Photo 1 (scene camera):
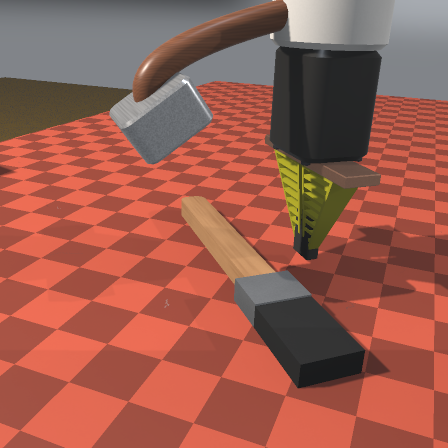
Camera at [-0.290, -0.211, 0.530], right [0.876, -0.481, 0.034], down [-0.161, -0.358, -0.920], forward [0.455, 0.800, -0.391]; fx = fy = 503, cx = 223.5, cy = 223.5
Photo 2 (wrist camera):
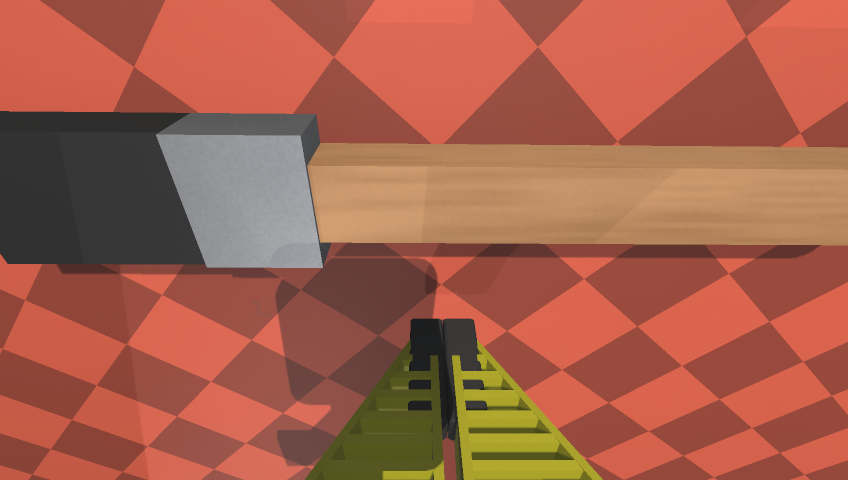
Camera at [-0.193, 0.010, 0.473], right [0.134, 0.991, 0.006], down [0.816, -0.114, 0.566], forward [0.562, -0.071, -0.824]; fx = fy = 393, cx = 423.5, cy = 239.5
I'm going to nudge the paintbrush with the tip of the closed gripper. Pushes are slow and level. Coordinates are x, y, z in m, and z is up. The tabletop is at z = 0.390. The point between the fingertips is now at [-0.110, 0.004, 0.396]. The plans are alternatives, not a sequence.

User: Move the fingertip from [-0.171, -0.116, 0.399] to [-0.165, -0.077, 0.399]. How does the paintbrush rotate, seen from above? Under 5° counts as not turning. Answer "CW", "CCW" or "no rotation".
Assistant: no rotation

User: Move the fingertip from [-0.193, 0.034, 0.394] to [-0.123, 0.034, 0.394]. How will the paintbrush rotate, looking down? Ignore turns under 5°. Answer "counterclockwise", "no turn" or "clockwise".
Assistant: clockwise

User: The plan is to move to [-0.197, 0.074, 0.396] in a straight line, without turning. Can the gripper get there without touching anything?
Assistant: No.

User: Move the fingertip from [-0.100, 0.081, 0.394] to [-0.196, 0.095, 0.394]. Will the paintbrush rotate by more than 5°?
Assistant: Yes

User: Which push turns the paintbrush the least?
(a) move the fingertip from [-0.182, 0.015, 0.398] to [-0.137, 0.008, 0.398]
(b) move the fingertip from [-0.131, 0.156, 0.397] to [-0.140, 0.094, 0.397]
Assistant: (b)

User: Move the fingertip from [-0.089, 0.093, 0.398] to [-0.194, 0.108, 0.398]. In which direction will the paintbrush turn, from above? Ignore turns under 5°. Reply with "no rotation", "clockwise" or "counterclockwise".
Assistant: counterclockwise

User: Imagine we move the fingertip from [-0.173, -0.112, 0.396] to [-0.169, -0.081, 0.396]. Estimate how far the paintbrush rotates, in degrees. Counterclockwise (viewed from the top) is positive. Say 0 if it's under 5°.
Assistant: 0
